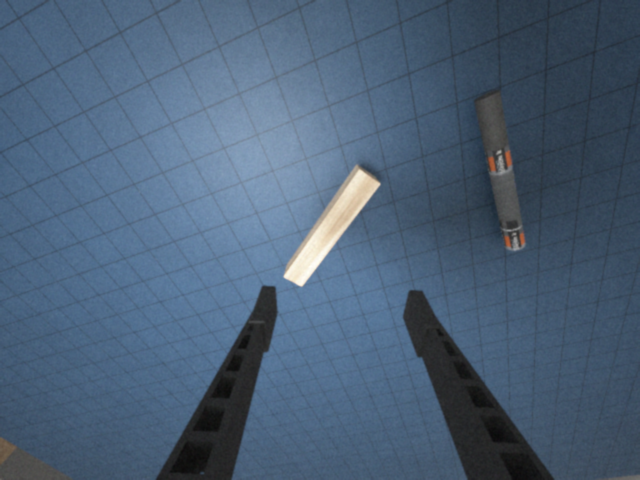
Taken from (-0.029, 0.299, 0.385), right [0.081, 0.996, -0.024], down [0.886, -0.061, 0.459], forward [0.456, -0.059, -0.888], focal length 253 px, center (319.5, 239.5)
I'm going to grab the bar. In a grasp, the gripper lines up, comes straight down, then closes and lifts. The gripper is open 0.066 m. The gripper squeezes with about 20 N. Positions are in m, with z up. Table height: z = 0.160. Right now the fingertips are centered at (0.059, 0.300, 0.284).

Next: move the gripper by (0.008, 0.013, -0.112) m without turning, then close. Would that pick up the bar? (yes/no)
no

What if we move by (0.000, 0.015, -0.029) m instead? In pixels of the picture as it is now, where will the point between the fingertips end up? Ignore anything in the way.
(362, 268)

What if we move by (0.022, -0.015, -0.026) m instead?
(316, 301)

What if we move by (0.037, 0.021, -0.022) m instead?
(374, 321)

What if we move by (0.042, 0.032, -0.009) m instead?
(394, 341)

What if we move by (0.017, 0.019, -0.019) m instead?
(372, 300)

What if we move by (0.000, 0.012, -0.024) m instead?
(359, 273)

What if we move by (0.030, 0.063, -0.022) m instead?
(441, 310)

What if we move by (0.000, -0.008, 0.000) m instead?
(324, 302)
